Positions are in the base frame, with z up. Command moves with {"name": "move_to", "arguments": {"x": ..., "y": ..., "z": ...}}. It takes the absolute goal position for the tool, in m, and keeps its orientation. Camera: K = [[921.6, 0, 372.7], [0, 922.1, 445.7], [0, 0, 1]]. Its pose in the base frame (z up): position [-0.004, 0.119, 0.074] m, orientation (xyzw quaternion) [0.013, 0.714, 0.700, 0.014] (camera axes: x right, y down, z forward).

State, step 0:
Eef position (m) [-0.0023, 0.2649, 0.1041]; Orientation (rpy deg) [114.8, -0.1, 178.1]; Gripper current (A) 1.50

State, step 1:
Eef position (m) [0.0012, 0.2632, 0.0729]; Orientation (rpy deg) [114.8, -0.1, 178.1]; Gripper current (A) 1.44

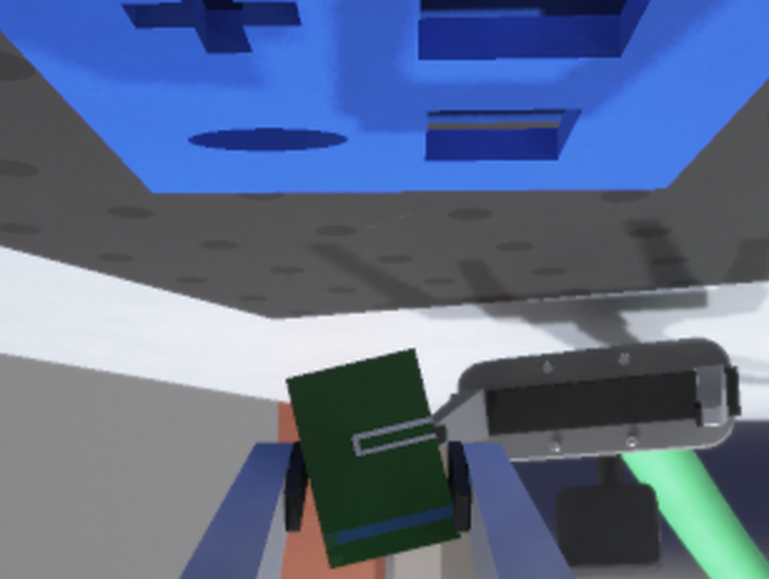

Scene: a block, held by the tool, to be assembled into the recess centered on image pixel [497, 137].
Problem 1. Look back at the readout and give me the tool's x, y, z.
[0.0012, 0.2632, 0.0729]
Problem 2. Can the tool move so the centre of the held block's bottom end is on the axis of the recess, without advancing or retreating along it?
{"name": "move_to", "arguments": {"x": -0.0223, "y": 0.2748, "z": 0.0729}}
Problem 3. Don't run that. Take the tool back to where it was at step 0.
{"name": "move_to", "arguments": {"x": -0.0023, "y": 0.2649, "z": 0.1041}}
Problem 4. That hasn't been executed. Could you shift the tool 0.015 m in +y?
{"name": "move_to", "arguments": {"x": 0.0012, "y": 0.2782, "z": 0.0729}}
